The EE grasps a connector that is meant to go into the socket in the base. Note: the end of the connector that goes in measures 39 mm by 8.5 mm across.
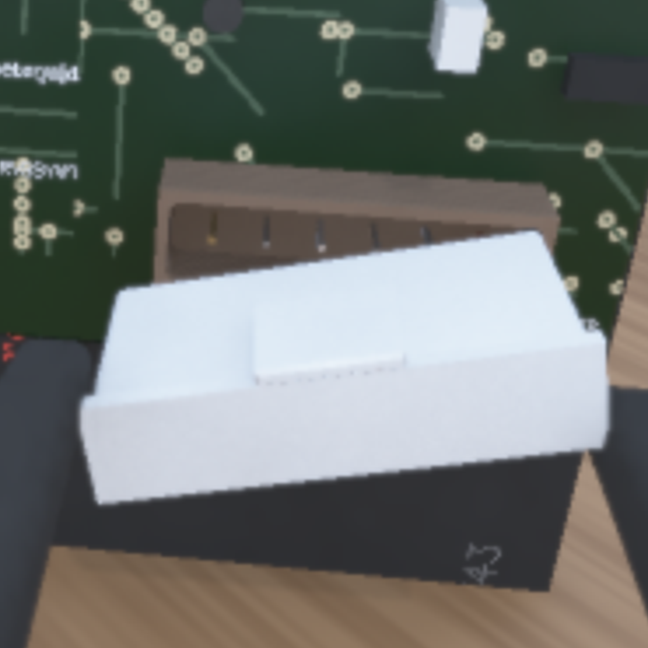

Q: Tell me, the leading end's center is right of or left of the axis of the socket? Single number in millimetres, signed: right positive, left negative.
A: -2.8
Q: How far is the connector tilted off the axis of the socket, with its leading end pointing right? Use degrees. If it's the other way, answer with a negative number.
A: 0
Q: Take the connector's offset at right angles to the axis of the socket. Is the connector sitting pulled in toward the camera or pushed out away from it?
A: Pulled in toward the camera, 4.3 mm.
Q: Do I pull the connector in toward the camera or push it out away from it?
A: Push it out away from the camera, 4.3 mm.
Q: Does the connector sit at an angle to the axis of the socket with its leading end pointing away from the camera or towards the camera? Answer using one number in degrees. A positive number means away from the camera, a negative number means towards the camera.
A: 0
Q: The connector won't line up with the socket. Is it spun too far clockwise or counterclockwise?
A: It's spun 14° too far counterclockwise.
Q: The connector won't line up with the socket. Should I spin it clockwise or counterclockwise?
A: Spin it 14° clockwise.
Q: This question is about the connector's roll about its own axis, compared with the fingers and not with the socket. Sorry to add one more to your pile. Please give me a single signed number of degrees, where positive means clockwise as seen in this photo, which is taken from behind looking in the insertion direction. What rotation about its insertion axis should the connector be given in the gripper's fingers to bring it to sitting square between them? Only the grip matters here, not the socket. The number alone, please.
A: 14
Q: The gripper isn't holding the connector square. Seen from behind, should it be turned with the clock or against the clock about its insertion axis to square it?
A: It should be turned with the clock.
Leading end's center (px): [326, 302]
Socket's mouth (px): [349, 255]
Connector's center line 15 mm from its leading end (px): [332, 373]
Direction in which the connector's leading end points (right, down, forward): [0.12, -0.50, 0.86]
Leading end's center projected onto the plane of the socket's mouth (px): [320, 221]
